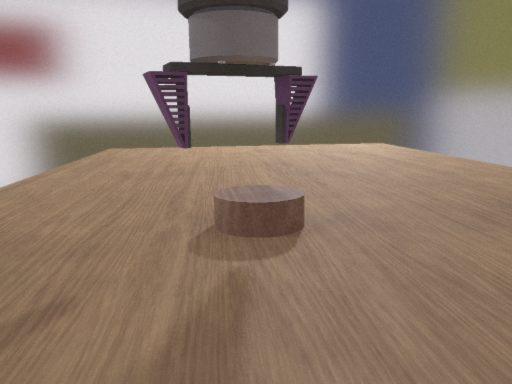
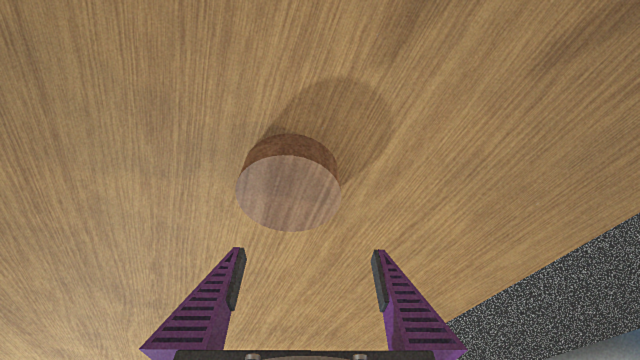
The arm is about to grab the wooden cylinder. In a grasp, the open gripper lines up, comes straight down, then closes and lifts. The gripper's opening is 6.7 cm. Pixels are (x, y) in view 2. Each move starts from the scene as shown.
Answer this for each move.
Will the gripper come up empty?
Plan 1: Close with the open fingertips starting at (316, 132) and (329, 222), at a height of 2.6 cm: Yes.
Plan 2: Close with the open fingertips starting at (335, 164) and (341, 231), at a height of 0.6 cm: Yes.
